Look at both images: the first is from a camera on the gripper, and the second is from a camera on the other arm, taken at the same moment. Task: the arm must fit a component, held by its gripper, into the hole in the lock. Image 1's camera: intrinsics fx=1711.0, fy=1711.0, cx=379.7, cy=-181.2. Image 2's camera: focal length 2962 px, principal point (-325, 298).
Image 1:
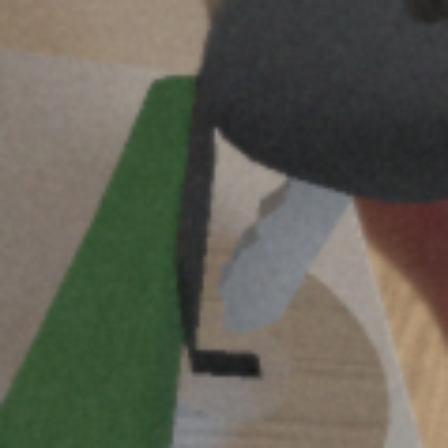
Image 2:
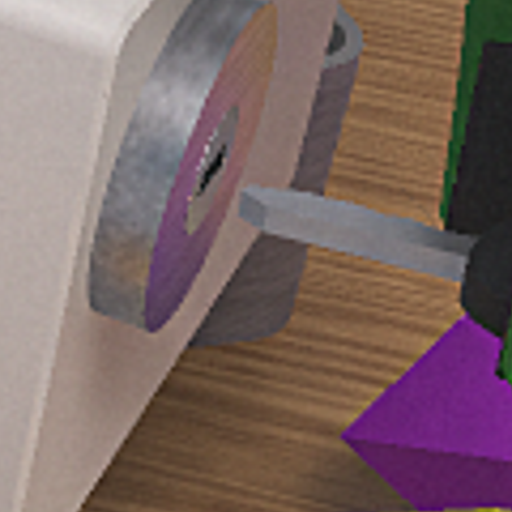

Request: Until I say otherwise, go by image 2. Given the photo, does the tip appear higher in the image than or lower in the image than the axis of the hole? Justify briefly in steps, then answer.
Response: Tip at (242, 200), hole at (212, 169)
Gap along the axis ≈ 3.3 mm
Pushed straight in, it lands at (207, 188)
Its miss has a component of 19.1 px down in the image
Scale that way ≈ 11.29 px/mm
Offset = 19.1 / 11.29 = 1.7 mm
=> lower

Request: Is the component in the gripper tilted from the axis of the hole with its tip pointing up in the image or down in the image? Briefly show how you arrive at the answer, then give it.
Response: Tip at (242, 200)
20 mm back along its center line: (465, 257)
If it were straight, that would be at (460, 277)
The difference has a component of 20.5 px up in the image
At about 11.63 px/mm, that's 20.5 / 11.63 = 1.8 mm
Its back end leans asin(1.8 / 20) = 5° that way, so its tip points down in the image
=> down

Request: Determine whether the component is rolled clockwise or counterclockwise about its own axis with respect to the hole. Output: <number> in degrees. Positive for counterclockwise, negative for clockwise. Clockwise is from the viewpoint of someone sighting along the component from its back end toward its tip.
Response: -13

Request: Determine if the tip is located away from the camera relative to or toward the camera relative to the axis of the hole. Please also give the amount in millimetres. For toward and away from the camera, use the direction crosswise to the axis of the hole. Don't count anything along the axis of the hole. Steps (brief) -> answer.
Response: Image 2: tip at (242, 200), hole at (212, 169)
Image 1: tip at (233, 319), hole at (224, 363)
Let g be the gap along the axis, d the offset away from image 2's camera, and s the offset downward in image 2
s ≈ 1.7 mm
In image 2 it looks 3.5 mm out along the axis: 0.98 g + 0.17 d = 3.5
In image 1 it looks -1.0 mm across the axis (right is positive): -1.0 d + 0.08 s = -1.0
Solving: g = 3.4 mm, d = 1.1 mm
=> away, 1.1 mm

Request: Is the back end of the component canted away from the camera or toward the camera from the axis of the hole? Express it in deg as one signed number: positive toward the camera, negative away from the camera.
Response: 4

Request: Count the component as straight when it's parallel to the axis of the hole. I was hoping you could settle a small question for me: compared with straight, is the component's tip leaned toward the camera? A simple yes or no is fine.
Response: No
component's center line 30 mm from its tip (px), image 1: (365, 95)
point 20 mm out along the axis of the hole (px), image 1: (303, 202)
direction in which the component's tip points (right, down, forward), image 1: [-0.39, 0.74, 0.55]
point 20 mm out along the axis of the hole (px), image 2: (429, 245)
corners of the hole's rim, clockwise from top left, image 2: (227, 139), (221, 164), (196, 200), (203, 174)
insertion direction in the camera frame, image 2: [-0.88, -0.34, 0.32]
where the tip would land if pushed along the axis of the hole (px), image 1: (221, 345)
